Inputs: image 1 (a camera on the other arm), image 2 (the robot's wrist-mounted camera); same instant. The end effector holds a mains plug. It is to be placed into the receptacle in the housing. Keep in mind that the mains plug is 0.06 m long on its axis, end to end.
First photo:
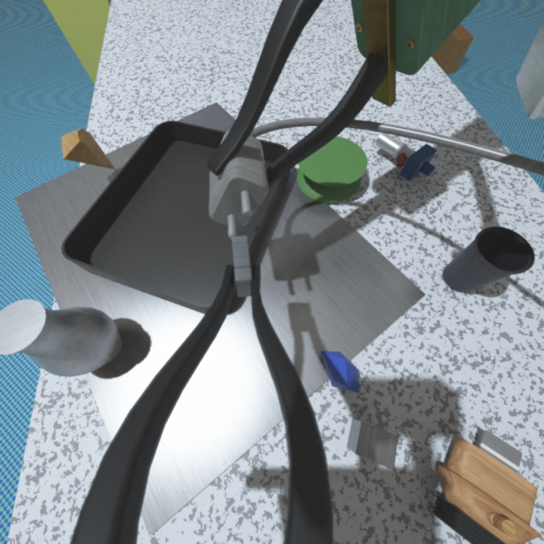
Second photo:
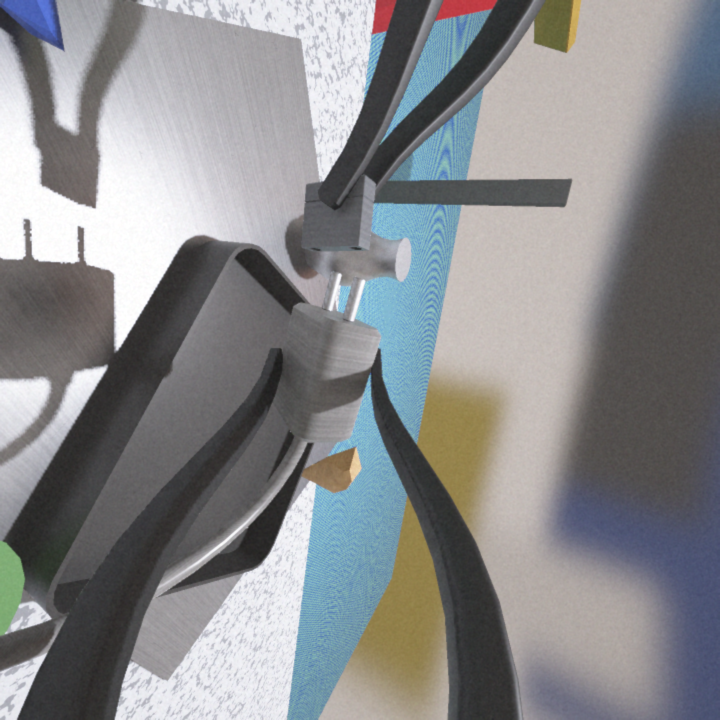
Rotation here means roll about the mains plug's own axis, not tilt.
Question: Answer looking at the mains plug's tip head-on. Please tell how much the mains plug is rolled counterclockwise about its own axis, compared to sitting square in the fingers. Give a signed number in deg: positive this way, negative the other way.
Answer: 31
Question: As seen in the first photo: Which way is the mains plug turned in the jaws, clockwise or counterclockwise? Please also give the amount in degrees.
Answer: Counterclockwise, 31 degrees
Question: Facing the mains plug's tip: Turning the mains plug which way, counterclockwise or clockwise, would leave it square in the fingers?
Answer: Clockwise
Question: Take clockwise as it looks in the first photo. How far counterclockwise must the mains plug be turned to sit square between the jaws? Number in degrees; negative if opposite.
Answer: -31
